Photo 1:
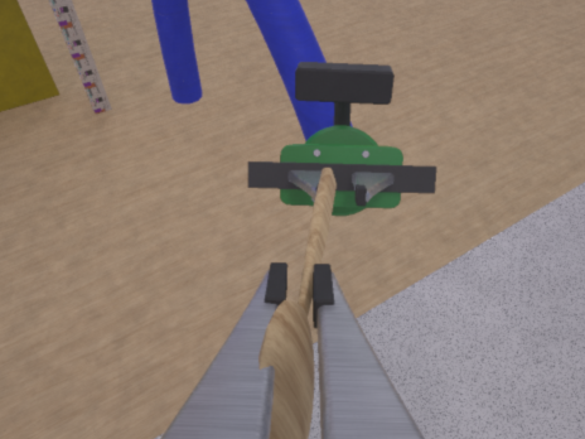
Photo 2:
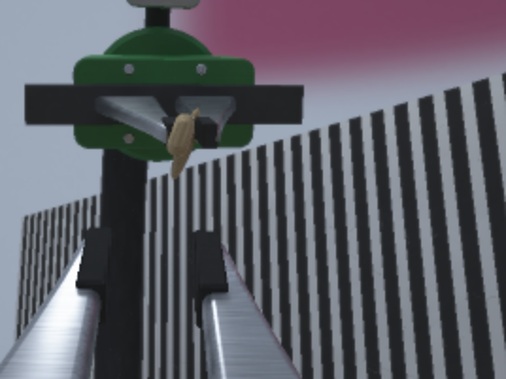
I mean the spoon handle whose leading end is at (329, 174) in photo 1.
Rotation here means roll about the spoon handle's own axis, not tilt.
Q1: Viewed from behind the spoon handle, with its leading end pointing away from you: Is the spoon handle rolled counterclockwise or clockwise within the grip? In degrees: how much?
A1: Counterclockwise, 19.8°
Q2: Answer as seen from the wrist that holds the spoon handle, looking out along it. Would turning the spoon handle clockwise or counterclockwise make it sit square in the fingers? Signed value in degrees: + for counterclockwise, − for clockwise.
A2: -19.8
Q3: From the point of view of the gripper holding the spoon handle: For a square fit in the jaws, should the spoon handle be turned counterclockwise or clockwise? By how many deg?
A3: Clockwise, 19.8°
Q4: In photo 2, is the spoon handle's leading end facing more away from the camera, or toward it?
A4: Toward
